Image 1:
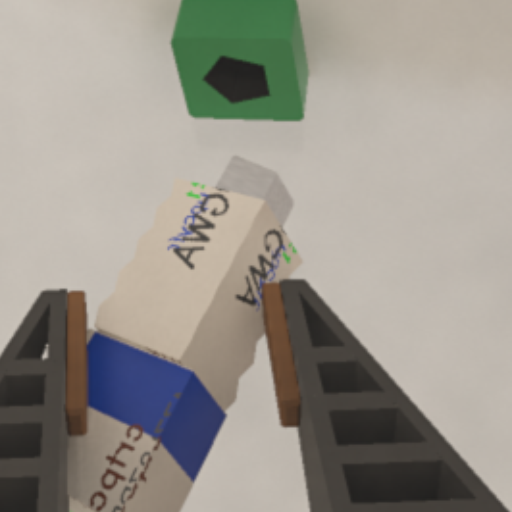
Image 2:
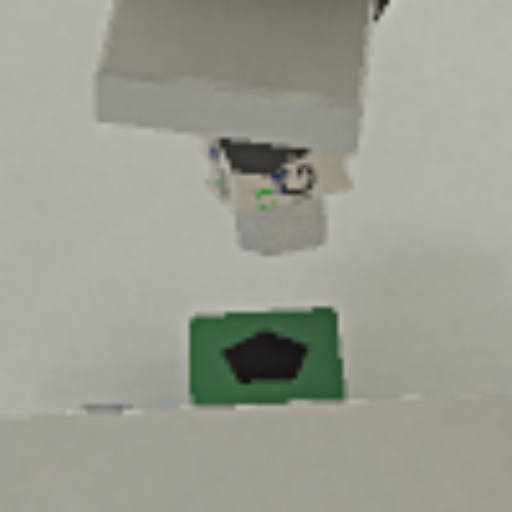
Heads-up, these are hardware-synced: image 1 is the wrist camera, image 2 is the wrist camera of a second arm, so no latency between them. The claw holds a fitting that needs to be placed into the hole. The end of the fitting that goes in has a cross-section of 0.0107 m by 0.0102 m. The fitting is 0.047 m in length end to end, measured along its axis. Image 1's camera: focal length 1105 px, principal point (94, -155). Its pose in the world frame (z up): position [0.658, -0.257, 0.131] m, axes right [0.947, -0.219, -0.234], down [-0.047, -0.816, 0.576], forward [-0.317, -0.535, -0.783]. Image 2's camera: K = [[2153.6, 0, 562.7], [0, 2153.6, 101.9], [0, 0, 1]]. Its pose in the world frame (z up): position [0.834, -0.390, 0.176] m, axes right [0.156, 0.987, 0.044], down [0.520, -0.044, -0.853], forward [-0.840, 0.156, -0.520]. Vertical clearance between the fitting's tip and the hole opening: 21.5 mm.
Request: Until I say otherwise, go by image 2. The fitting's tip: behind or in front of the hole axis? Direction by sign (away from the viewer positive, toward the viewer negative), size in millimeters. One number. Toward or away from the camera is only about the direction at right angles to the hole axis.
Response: -6.3
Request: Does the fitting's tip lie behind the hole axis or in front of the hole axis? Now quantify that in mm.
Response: in front, 6.3 mm
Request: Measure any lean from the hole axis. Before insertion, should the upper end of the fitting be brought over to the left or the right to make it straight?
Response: right
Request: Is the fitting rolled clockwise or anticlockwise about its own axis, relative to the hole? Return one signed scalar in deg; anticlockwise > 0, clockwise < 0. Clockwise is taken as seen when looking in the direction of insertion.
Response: +14
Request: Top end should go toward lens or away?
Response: toward
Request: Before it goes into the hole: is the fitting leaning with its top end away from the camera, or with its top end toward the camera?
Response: away
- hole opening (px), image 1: (237, 80)
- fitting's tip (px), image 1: (259, 180)
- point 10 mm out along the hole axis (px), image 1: (229, 129)
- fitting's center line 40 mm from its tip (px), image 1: (112, 452)
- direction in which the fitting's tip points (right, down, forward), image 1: [0.52, -0.65, 0.56]
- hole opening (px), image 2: (266, 357)
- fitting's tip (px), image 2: (288, 243)
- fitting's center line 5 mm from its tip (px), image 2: (281, 201)
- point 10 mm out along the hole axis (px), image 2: (263, 292)
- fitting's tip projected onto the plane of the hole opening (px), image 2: (292, 388)
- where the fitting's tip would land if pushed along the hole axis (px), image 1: (275, 67)
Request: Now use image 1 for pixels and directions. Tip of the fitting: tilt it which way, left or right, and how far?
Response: 18° to the left
